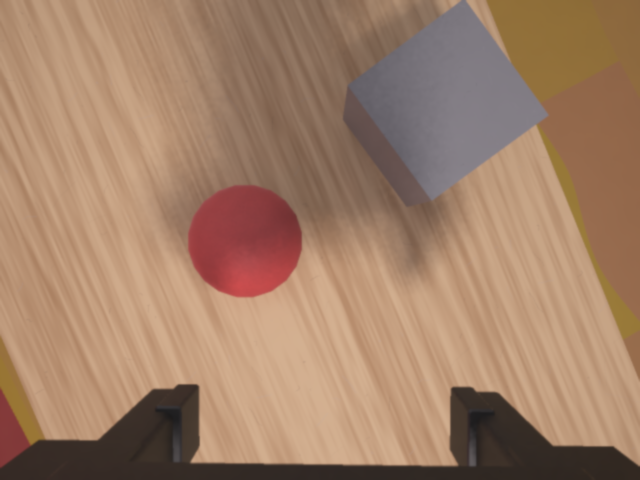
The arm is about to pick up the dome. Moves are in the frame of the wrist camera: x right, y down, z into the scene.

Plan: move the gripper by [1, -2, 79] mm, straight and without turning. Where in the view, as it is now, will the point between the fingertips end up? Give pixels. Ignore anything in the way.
[325, 348]

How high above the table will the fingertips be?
15 mm

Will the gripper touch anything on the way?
No
